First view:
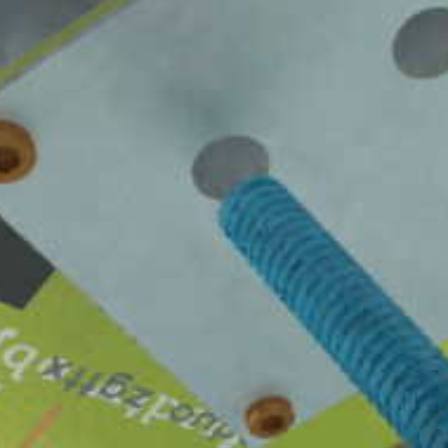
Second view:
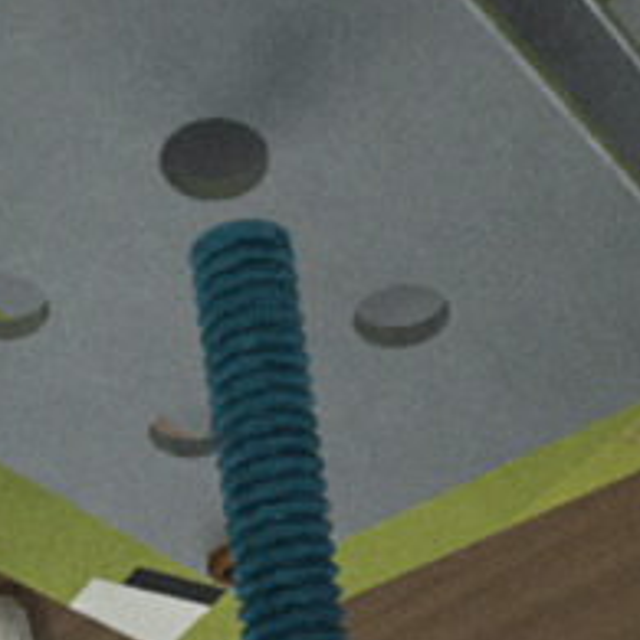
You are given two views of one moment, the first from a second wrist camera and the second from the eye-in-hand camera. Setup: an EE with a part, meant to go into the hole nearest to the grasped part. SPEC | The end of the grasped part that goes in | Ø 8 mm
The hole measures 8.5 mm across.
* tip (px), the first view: [250, 206]
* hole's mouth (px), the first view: [230, 168]
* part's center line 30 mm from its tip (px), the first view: [415, 387]
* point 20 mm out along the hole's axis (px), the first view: [279, 296]
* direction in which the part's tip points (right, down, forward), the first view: [-0.55, -0.63, 0.54]
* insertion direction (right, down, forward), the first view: [-0.31, -0.74, 0.60]
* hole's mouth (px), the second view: [214, 161]
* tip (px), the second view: [240, 243]
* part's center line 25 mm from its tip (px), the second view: [284, 565]
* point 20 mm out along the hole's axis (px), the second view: [222, 372]
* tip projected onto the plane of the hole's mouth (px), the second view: [236, 157]
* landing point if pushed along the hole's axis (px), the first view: [231, 155]
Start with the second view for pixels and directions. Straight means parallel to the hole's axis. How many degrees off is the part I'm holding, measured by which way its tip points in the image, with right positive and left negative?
-5°
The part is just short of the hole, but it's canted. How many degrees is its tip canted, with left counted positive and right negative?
+5°
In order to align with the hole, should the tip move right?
no
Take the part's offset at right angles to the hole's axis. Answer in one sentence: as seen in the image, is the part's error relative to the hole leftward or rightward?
Its error is rightward.
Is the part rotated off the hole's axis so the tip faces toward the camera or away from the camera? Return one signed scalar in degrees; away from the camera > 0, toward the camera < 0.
-14
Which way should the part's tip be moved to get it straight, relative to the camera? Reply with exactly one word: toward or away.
away
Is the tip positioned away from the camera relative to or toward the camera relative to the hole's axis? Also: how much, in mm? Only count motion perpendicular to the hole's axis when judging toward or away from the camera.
toward, 0.2 mm
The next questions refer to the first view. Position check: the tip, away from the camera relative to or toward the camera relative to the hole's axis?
toward
